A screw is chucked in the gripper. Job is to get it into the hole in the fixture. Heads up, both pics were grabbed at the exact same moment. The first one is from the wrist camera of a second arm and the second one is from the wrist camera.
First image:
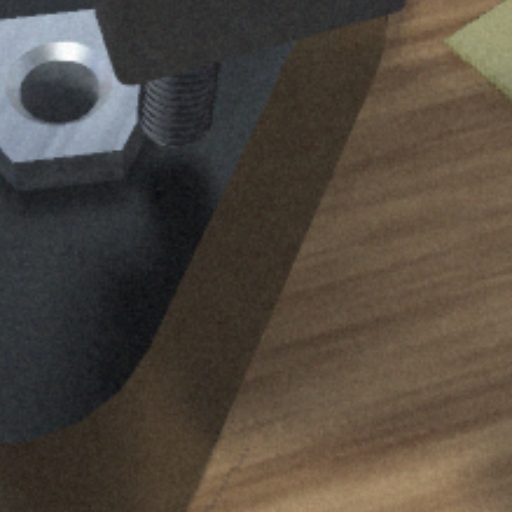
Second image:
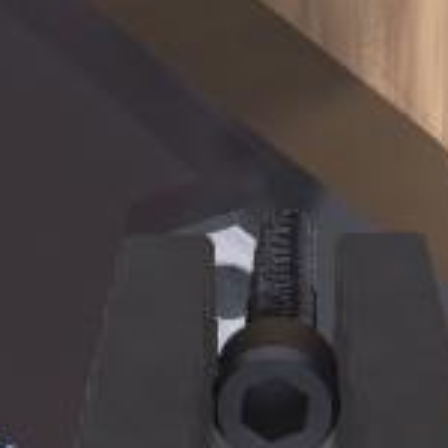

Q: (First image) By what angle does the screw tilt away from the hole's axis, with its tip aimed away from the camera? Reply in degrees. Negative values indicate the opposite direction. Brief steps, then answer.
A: Tip at (174, 118)
10 mm back along its center line: (185, 38)
If it were straight, that would be at (171, 34)
The difference has a component of 5.4 px towards the camera
At about 10.56 px/mm, that's 5.4 / 10.56 = 0.5 mm
Its rear end leans asin(0.5 / 10) = 3° that way, so its tip points away from the camera
=> 3
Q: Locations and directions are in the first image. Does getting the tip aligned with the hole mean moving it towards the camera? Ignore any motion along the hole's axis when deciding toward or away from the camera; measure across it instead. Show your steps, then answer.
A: The first image: tip at (174, 118), hole at (58, 83)
The second image: tip at (286, 234), hole at (226, 297)
Let g be the gap along the axis, d the offset away from the first image's camera, and s the offset to the right in the first image
s ≈ 8.8 mm
In the first image it looks -3.7 mm out along the axis: 0.63 g + 0.78 d - 0.04 s = -3.7
In the second image it looks 4.1 mm across the axis (right is positive): -1.0 d - 0.06 s = 4.1
Solving: g = 0.4 mm, d = -4.6 mm
=> no
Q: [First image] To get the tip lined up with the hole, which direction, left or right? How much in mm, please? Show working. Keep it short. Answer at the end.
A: Tip at (174, 118), hole at (58, 83)
Gap along the axis ≈ 0.4 mm
Pushed straight in, it lands at (174, 121)
Its miss has a component of 112.5 px right
Scale that way ≈ 12.78 px/mm
Offset = 112.5 / 12.78 = 8.8 mm
=> 8.8 mm left
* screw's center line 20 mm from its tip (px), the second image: (280, 329)
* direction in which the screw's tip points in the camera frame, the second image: [0.02, -0.26, 0.97]
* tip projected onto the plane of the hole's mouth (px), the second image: (287, 232)
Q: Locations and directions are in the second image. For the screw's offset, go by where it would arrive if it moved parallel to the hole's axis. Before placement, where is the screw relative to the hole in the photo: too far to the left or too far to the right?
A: It's too far to the right.
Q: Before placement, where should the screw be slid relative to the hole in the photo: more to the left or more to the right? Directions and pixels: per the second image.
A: It should be slid more to the left.
